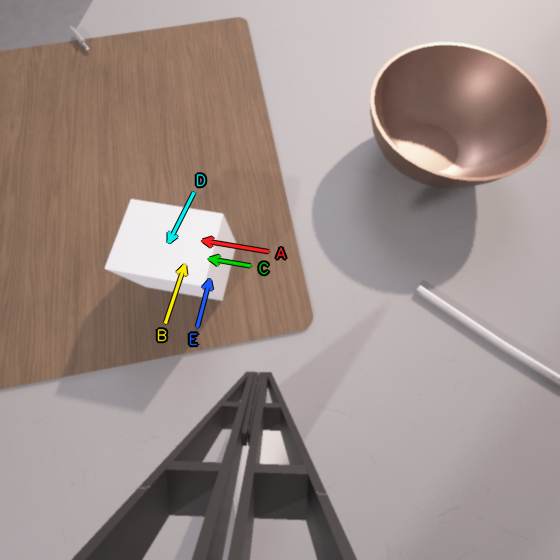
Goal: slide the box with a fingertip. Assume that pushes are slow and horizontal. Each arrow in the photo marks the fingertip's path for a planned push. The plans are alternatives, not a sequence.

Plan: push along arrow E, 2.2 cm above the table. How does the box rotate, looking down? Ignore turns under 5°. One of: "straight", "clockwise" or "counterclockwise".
counterclockwise

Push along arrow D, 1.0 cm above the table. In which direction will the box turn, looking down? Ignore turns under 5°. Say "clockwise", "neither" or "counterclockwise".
counterclockwise

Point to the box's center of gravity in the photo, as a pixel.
(180, 254)
